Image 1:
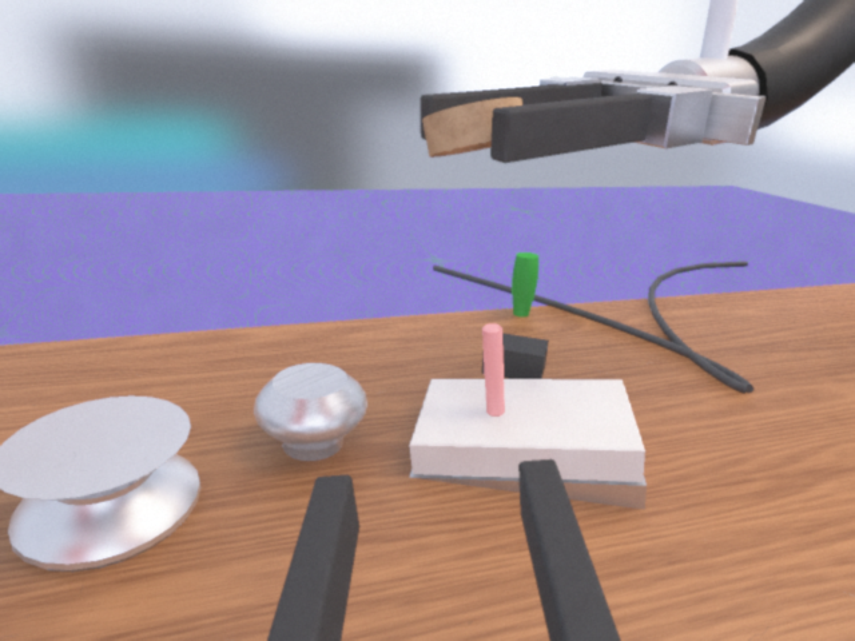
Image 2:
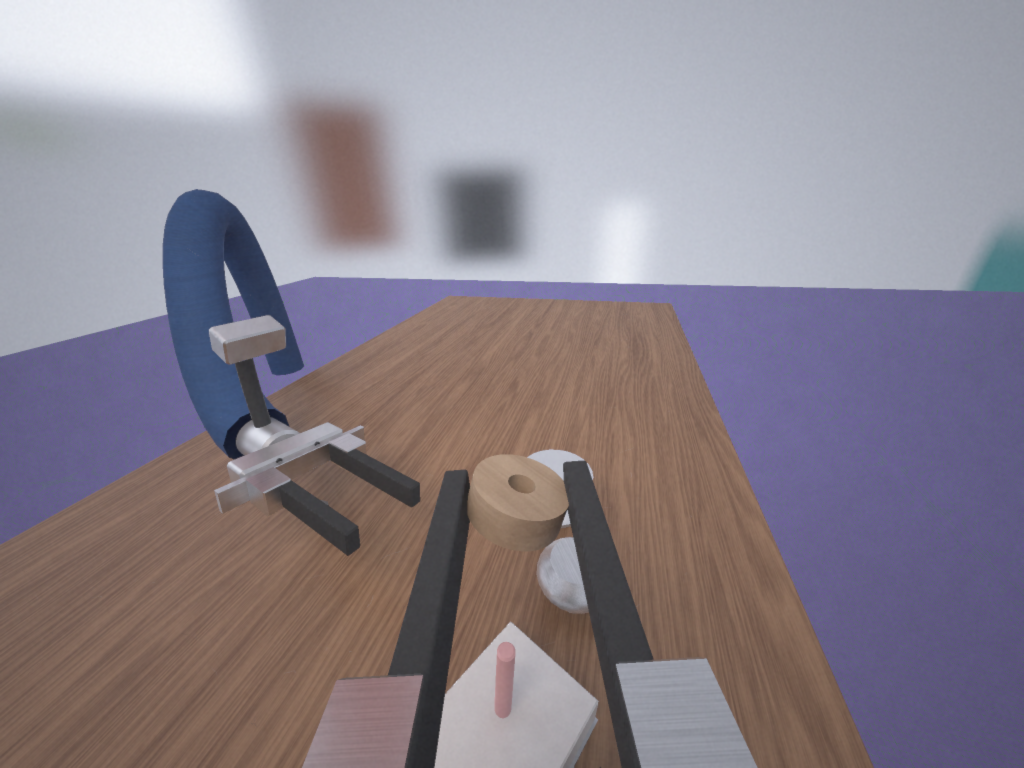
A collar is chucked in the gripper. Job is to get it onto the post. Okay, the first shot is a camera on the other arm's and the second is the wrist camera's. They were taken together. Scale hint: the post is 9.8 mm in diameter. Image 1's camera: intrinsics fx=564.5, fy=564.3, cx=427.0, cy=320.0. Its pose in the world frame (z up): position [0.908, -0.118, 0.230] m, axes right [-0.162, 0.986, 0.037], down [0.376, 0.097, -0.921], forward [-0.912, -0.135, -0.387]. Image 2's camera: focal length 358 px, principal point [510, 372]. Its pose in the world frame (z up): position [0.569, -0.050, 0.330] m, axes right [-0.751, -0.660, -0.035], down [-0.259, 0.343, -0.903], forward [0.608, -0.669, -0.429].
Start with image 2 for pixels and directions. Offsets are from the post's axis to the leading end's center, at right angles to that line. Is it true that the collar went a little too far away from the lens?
Yes

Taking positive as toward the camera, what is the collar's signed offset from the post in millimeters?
-3.9 mm
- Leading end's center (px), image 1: [477, 147]
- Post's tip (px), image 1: [492, 326]
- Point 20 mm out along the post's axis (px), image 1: [490, 288]
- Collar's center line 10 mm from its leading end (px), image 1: [473, 124]
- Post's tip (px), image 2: [506, 650]
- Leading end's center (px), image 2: [513, 512]
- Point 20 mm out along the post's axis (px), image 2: [507, 623]
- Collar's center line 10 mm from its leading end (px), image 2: [518, 494]
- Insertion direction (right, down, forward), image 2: [-0.04, 0.94, 0.34]
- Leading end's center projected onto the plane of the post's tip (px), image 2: [505, 642]
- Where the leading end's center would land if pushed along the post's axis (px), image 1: [486, 328]

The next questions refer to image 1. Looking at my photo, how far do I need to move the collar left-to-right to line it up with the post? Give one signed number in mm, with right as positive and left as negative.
+2.9 mm

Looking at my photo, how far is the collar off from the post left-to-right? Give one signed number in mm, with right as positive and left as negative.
-2.9 mm
